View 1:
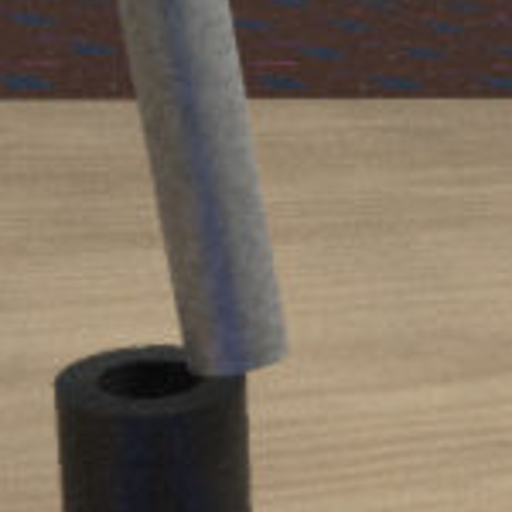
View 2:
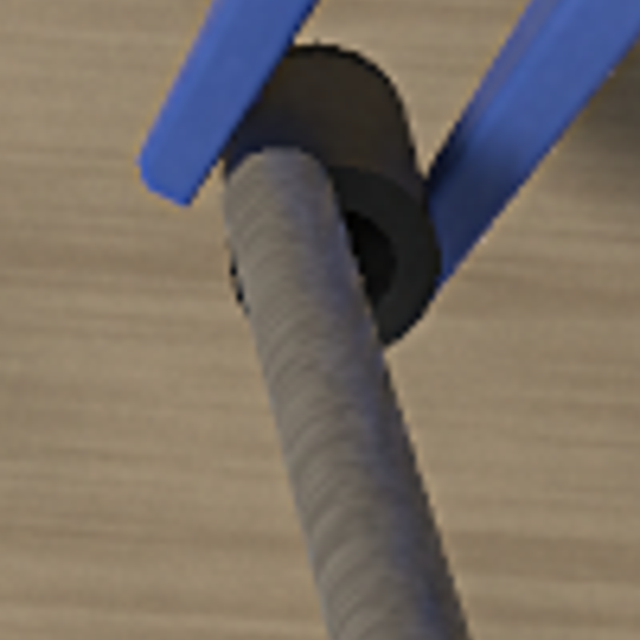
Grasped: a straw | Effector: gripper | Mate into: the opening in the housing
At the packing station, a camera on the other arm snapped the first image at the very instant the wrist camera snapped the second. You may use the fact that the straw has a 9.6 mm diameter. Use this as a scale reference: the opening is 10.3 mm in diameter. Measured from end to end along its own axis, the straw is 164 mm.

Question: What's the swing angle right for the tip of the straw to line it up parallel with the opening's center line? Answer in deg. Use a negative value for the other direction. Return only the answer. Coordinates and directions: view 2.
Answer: 3
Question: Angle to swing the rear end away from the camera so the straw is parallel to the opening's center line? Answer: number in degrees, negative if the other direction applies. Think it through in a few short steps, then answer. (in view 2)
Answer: Tip at (277, 199)
50 mm back along its center line: (366, 519)
If it were straight, that would be at (311, 444)
The difference has a component of 86.0 px away from the camera
At about 12.45 px/mm, that's 86.0 / 12.45 = 6.9 mm
Its rear end leans asin(6.9 / 50) = 8° that way, so its tip points toward the camera
Answer: -8
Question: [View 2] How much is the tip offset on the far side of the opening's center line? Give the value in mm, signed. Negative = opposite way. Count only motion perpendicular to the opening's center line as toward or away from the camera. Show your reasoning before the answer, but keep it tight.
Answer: View 2: tip at (277, 199), opening at (336, 265)
View 1: tip at (238, 357), opening at (149, 378)
Let g be the gap along the axis, d the offset away from view 2's camera, and s the offset to the right in view 2
s ≈ -4.1 mm
In view 2 it looks -6.4 mm out along the axis: 0.37 g + 0.93 d + 0.02 s = -6.4
In view 1 it looks 1.5 mm out along the axis: 0.93 g + 0.28 d - 0.23 s = 1.5
Solving: g = 3.0 mm, d = -8.0 mm
Answer: -8.0
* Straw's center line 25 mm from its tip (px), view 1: (189, 93)
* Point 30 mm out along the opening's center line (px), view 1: (133, 67)
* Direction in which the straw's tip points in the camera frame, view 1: [0.19, 0.97, 0.18]
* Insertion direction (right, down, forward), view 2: [-0.10, -0.43, 0.90]
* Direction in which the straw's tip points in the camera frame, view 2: [-0.17, -0.54, 0.82]
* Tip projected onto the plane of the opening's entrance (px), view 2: (275, 187)
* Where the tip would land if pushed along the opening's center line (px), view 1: (239, 388)
